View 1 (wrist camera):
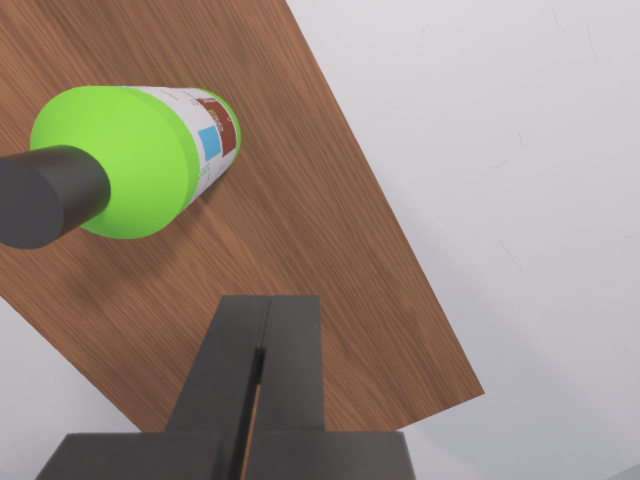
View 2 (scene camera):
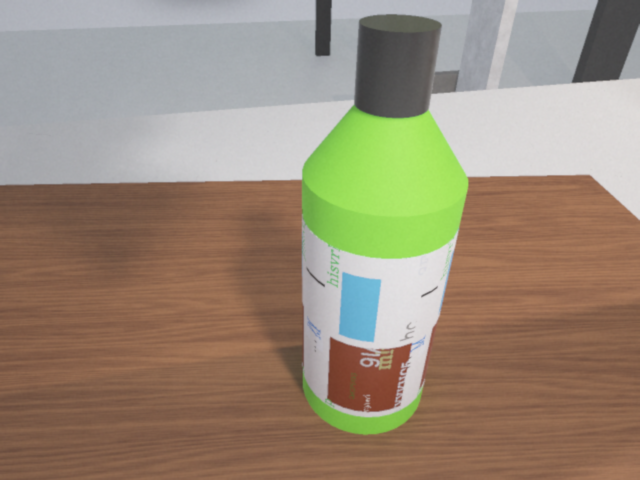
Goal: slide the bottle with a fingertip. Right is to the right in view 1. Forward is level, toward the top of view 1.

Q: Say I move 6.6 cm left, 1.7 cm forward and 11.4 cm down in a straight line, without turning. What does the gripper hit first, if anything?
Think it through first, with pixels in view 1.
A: Path of the gripper's tip: [271, 311] to [167, 167]
Height above the table: 21.0 cm to 9.6 cm
After 7.9 cm, a finger hits the bottle at [162, 192].
Answer: The bottle
